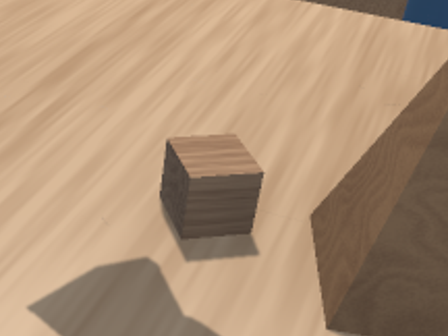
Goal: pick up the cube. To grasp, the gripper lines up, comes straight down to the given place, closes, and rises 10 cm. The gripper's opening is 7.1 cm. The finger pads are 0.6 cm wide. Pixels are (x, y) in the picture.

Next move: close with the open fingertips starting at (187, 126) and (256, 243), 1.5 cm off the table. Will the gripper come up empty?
No.
